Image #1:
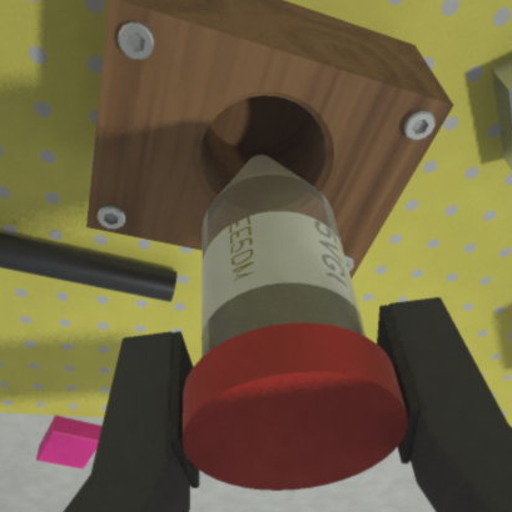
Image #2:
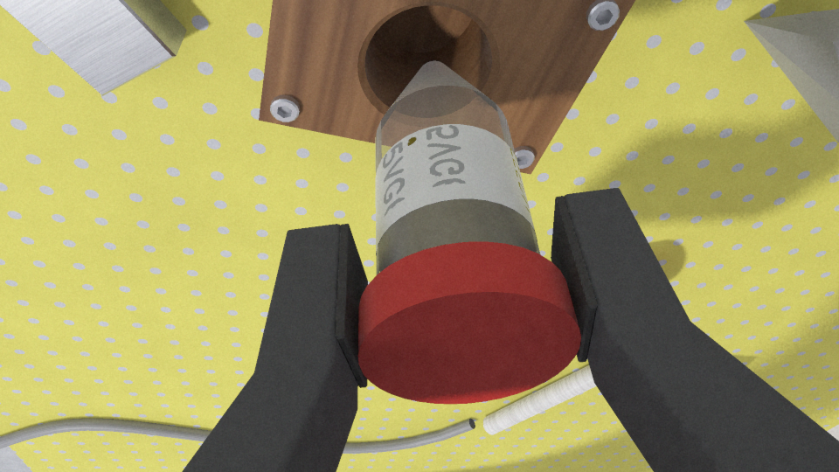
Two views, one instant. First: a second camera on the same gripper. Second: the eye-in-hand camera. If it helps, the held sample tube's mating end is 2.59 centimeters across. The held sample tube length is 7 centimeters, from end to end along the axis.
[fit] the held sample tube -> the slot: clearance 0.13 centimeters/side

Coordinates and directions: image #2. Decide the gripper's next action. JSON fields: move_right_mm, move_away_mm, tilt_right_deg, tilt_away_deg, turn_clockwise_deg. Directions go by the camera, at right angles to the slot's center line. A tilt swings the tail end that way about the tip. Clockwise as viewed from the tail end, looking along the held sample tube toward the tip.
{"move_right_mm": -0.9, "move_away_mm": 0.2, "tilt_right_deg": 0, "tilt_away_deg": 0, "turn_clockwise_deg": 0}
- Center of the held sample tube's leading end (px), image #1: (260, 168)
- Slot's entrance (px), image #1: (263, 162)
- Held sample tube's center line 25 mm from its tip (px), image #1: (269, 238)
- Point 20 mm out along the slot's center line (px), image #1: (271, 215)
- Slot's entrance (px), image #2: (429, 70)
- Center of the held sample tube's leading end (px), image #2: (433, 73)
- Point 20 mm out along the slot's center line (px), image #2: (435, 126)
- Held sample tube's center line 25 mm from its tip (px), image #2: (443, 148)
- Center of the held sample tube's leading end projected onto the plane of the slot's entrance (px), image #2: (433, 68)
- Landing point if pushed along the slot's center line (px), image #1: (259, 163)
